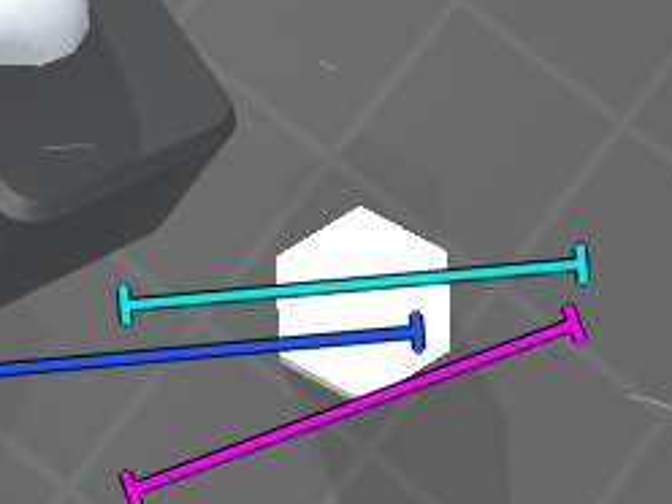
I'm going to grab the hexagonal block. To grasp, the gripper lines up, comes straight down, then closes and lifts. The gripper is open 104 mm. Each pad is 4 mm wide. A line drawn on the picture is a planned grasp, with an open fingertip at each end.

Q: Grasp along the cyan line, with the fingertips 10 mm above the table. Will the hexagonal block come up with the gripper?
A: Yes
